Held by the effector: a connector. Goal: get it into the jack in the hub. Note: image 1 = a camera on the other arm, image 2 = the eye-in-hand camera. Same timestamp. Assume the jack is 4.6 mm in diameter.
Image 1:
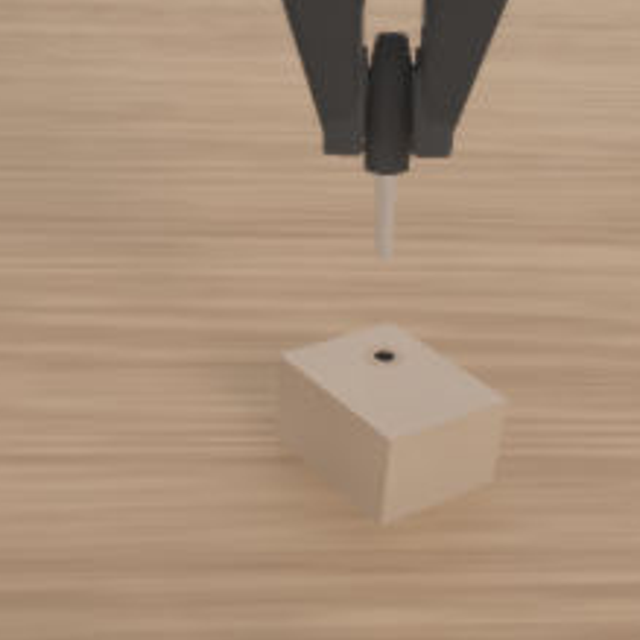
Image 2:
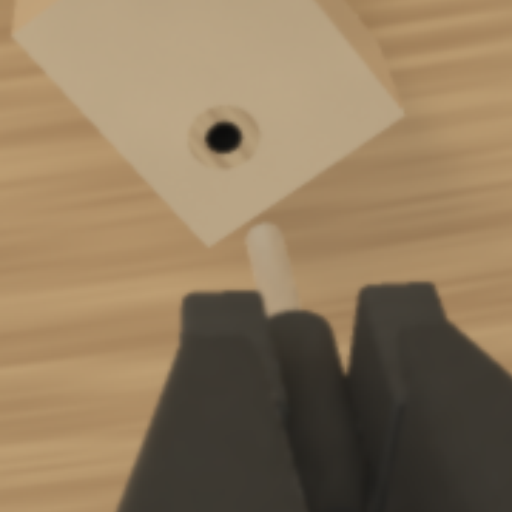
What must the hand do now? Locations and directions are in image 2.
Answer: Swing the connector's tail end 3° left and 4° toward the camera, pivoting on its tip. Move the connector 3 mm left. Then slide it straight in.
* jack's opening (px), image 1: (384, 356)
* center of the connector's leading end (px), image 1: (382, 257)
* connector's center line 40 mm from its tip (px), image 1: (391, 49)
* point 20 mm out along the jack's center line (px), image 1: (393, 270)
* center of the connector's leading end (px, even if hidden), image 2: (263, 235)
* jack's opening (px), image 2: (223, 137)
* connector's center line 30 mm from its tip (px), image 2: (310, 428)
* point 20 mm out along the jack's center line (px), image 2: (236, 226)
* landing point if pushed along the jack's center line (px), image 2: (245, 130)
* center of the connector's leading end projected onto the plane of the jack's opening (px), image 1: (371, 357)
